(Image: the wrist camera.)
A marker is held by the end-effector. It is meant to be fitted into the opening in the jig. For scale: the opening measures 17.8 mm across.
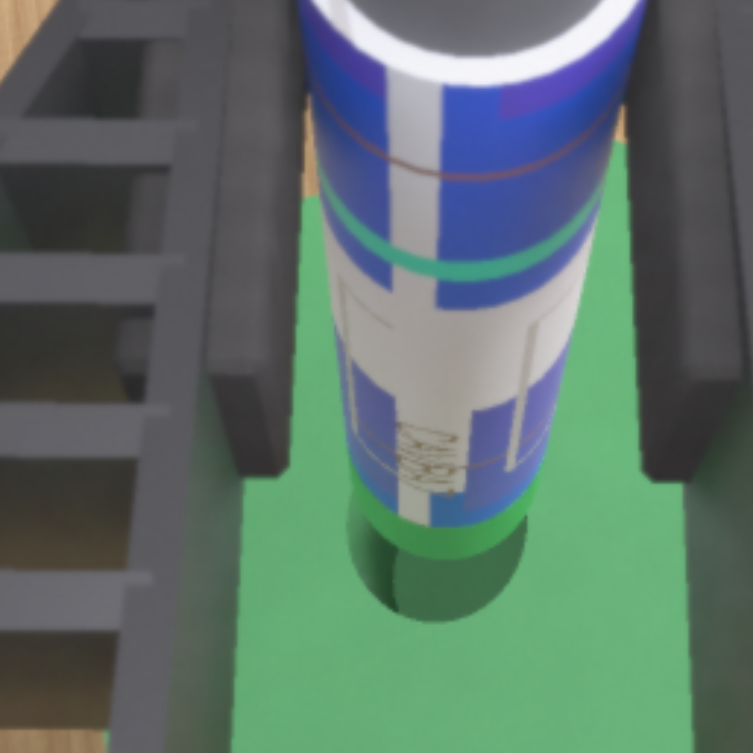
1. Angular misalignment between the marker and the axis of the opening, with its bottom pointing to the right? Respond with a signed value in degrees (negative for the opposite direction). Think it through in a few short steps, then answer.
Bottom at (444, 458)
50 mm back along its center line: (454, 285)
If it were straight, that would be at (372, 319)
The difference has a component of 80.8 px to the right
At about 14.36 px/mm, that's 80.8 / 14.36 = 5.6 mm
Its back end leans asin(5.6 / 50) = 6° that way, so its bottom points to the left
=> -6

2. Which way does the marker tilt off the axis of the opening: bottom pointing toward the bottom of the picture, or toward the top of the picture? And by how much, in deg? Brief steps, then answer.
Bottom at (444, 458)
50 mm back along its center line: (454, 285)
If it were straight, that would be at (372, 319)
The difference has a component of 33.5 px toward the top of the picture
At about 14.74 px/mm, that's 33.5 / 14.74 = 2.3 mm
Its back end leans asin(2.3 / 50) = 3° that way, so its bottom points toward the bottom of the picture
=> 3° down

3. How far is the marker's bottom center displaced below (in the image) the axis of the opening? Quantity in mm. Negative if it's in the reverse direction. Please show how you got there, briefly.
Bottom at (444, 458), opening at (436, 522)
Gap along the axis ≈ 19.8 mm
Pushed straight in, it lands at (465, 497)
Its miss has a component of 24.6 px toward the top of the picture
Scale that way ≈ 11.0 px/mm
Offset = 24.6 / 11.0 = 2.2 mm
=> -2.2
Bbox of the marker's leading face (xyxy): [360, 371, 529, 549]
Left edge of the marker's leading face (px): (360, 457)
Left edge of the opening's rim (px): (346, 523)
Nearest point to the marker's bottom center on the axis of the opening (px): (413, 485)
